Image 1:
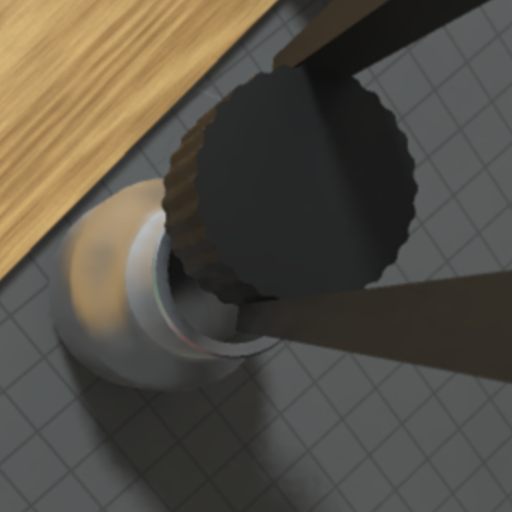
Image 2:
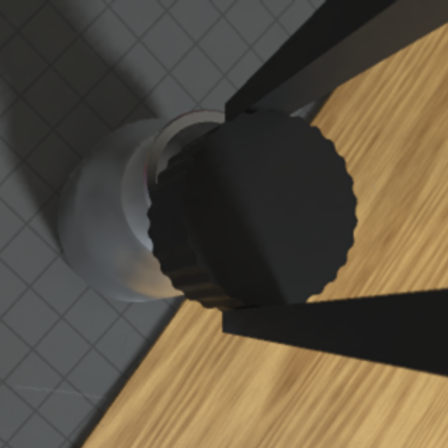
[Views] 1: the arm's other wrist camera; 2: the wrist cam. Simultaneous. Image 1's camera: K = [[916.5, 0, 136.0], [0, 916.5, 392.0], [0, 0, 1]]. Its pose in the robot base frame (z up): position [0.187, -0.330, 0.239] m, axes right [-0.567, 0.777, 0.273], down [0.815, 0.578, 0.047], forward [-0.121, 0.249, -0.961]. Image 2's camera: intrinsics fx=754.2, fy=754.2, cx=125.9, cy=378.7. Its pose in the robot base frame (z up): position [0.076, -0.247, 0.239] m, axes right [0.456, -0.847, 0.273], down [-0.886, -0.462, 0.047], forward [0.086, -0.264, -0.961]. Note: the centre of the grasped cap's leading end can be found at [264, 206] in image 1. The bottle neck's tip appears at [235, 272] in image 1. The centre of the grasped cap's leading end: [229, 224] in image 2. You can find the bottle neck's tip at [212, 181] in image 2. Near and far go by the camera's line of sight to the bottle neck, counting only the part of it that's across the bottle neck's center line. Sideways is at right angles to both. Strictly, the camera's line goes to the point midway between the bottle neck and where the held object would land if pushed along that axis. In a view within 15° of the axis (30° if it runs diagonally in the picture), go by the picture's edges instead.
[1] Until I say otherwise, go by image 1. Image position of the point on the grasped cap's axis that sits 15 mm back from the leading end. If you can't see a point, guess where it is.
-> [300, 189]
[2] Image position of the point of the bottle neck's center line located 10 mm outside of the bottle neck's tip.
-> [257, 267]
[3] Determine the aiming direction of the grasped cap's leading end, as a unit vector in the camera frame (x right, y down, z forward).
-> [-0.24, -0.03, 0.97]
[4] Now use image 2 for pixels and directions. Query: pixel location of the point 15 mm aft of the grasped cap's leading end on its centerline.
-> [264, 213]
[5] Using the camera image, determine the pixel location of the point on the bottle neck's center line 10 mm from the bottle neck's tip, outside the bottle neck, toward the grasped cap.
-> [230, 171]
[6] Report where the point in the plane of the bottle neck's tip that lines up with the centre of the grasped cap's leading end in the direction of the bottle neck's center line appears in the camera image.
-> [212, 230]
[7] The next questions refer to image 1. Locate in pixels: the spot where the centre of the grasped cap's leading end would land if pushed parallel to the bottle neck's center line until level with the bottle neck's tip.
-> [243, 213]
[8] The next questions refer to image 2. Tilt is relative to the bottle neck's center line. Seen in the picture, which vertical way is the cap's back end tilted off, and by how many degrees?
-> Down, 2°
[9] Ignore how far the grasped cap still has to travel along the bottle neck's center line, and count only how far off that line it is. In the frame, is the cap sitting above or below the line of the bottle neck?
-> Below
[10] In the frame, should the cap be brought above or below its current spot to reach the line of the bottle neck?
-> Above
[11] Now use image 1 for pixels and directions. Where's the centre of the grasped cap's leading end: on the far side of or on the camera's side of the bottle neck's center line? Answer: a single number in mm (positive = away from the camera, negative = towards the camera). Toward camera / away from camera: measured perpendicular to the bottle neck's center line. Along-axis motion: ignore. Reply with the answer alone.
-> 4
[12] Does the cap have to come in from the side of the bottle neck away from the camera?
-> Yes
